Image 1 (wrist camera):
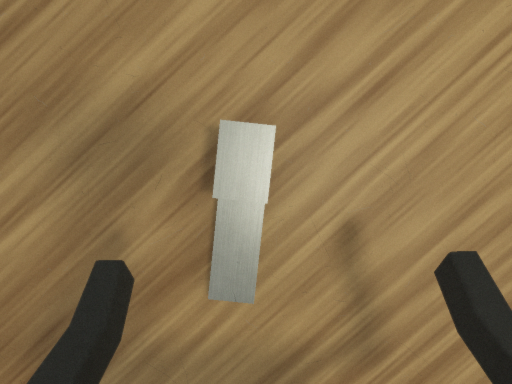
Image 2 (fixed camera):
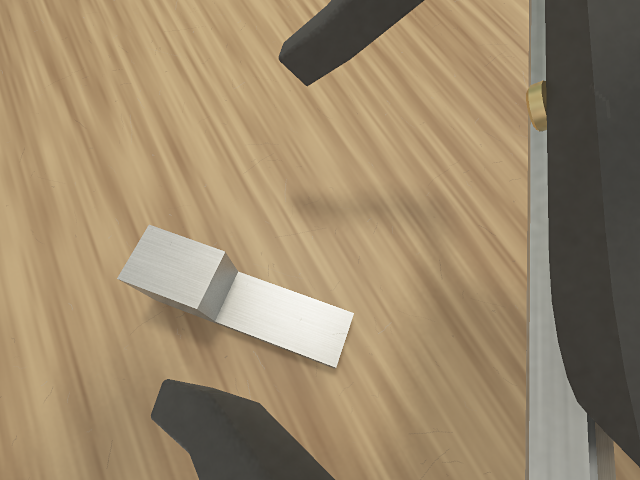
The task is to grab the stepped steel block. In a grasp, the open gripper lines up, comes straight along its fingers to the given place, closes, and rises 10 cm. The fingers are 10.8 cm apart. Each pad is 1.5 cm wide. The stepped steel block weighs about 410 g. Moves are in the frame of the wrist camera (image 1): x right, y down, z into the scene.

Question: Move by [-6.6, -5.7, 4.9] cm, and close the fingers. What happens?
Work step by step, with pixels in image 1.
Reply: Open fingertips: [29, 131] and [252, 125]
Their height above the table: 2.9 cm
Way in: a finger hits the stepped steel block at [255, 167].
Answer: A finger hits the stepped steel block on the way in.

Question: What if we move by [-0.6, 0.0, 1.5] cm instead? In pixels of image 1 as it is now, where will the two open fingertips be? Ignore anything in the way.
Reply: [128, 261] and [404, 255]

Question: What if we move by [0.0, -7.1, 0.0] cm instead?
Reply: [129, 66] and [440, 59]

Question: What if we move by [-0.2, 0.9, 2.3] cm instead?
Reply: [143, 281] and [405, 274]

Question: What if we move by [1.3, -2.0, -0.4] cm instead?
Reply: [163, 215] and [485, 207]

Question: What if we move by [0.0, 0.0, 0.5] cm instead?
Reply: [135, 267] and [434, 260]

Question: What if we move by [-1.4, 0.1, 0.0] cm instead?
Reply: [88, 275] and [399, 267]
